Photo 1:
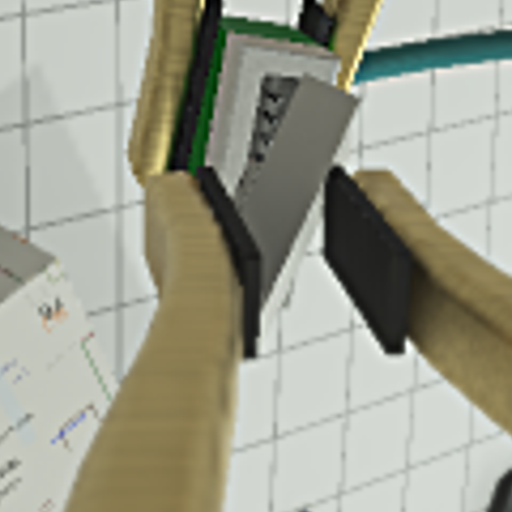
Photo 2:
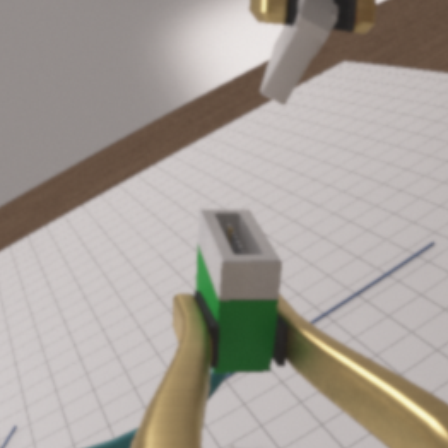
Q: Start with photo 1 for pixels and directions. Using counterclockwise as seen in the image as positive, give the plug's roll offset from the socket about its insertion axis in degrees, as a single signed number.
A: -16
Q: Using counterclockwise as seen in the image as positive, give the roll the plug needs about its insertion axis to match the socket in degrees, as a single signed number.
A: 16
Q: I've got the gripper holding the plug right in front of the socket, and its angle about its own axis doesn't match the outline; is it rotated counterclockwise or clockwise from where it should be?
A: It's rotated 16° clockwise from where it should be.
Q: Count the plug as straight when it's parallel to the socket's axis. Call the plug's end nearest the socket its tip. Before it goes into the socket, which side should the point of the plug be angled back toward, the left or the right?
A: It should be angled back toward the left.
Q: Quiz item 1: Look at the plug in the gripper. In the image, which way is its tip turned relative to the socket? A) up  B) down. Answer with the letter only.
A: B
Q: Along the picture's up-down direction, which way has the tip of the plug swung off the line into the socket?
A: Downward
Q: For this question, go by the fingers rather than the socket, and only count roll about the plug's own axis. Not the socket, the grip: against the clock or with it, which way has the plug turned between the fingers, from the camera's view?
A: with
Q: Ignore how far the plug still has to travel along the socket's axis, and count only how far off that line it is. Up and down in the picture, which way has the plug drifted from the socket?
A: Up
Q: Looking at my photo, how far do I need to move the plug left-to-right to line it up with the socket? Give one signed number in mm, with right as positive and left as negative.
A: +6.6 mm
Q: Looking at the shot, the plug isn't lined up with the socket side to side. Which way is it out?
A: Left
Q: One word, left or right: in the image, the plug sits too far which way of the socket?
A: left
